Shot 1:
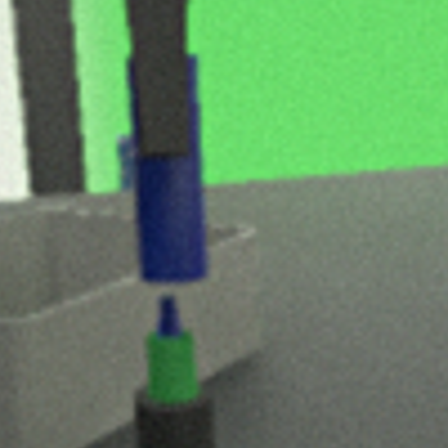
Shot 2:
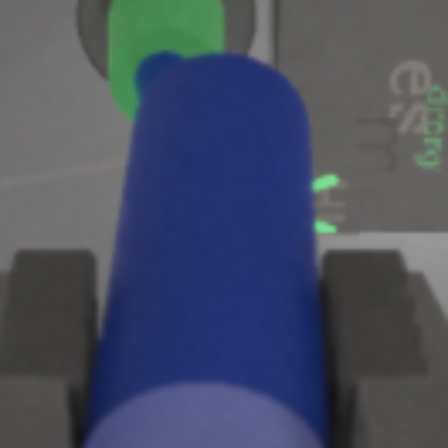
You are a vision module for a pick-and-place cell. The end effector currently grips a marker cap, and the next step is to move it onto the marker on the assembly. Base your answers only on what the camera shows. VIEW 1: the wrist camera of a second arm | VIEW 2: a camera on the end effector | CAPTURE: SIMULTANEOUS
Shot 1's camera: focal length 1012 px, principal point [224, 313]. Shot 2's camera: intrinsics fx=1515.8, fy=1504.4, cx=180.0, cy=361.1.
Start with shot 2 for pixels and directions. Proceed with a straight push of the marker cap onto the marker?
No. Tilt the marker cap's tail end 3° right, pivoting on its leading end. Shift the marker cap 6 mm left and 2 mm away from the camera. Then slide it straight on.

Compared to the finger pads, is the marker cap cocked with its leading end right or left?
Right

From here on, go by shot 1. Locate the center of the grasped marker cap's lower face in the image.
[173, 277]

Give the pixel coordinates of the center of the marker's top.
[167, 295]

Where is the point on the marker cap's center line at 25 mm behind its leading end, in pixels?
[168, 174]

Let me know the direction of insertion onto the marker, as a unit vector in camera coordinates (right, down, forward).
[0.04, 0.95, 0.29]

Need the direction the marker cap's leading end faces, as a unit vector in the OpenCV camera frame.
[0.04, 0.97, 0.25]

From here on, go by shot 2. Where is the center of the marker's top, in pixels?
[164, 124]

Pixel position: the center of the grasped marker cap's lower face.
[221, 133]

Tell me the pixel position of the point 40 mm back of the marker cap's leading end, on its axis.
[209, 376]

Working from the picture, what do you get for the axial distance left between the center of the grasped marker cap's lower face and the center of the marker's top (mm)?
6 mm

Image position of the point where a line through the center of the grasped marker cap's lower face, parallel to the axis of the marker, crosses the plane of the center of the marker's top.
[220, 106]

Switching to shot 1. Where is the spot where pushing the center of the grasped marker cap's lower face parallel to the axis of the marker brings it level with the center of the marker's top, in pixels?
[175, 301]

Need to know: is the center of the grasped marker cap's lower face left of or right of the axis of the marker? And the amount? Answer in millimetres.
Right, 2 mm

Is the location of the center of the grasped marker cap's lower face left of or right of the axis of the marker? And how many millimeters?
Right, 2 mm
